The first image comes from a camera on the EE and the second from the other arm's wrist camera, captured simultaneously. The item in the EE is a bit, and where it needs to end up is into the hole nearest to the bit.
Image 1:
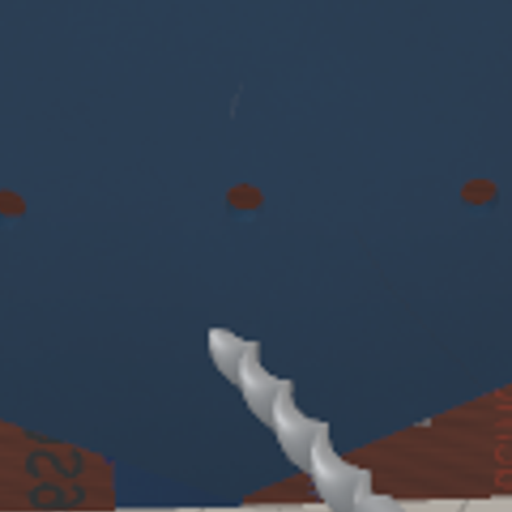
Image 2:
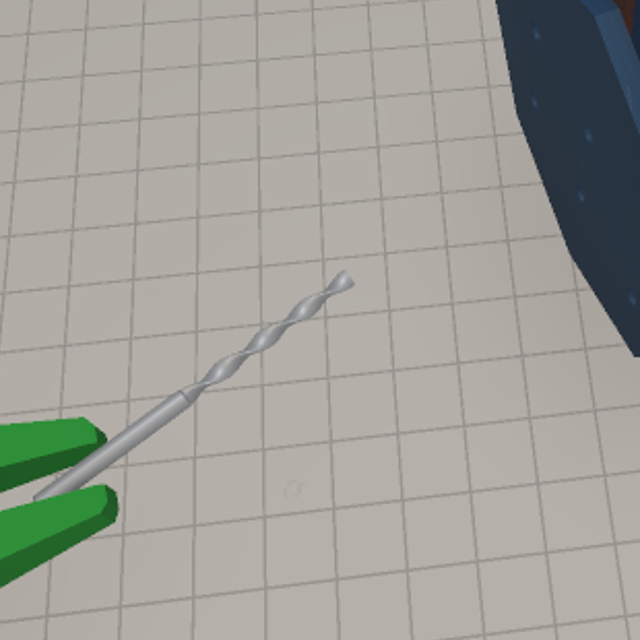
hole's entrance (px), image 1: x=244, y=203
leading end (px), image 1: x=227, y=342
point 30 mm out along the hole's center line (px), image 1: x=229, y=313
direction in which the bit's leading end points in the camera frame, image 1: [-0.37, -0.19, 0.91]
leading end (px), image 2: x=349, y=277
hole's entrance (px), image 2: x=580, y=195
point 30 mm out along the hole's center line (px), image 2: x=426, y=252
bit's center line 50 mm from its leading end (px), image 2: x=93, y=464
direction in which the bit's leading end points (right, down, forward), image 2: [0.75, -0.58, 0.32]
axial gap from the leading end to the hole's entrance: 44.1 mm
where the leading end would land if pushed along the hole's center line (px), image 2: x=582, y=190
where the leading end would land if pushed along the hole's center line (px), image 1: x=250, y=173
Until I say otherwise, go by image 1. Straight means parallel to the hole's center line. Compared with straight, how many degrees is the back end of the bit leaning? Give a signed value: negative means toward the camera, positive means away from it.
-4°
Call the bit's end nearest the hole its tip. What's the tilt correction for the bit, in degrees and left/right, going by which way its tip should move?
18° right
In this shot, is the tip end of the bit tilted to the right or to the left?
It's tilted to the left.
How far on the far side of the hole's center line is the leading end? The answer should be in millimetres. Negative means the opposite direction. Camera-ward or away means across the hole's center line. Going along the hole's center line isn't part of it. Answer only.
-2.9
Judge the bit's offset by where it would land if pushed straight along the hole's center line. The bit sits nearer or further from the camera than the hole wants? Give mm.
Nearer, 2.9 mm.
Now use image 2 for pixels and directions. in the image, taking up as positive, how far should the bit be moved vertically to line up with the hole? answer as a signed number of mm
-0.6 mm
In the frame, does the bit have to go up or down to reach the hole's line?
It has to go down in the frame.
